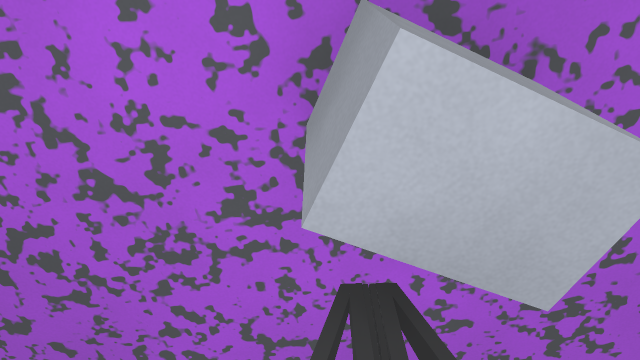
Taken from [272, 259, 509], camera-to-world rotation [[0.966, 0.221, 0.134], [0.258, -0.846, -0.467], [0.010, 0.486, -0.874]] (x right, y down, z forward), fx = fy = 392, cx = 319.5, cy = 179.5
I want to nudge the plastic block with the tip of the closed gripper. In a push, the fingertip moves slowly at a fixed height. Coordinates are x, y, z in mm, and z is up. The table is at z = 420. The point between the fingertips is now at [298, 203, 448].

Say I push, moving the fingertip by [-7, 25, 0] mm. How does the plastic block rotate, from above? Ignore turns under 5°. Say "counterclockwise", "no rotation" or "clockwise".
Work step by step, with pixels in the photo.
The push goes from [368, 290] to [377, 183].
In the photo, it goes mostly up.
The center of mass is at [445, 139]. Projected to the push's height, it's at [457, 155].
The push's line passes left of the center of mass.
Pushing up, left of the center of mass, turns it clockwise.
Answer: clockwise

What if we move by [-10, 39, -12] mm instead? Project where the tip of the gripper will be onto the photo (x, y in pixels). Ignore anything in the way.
[376, 90]

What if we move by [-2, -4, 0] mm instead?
[355, 300]

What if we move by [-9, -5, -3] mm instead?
[322, 290]
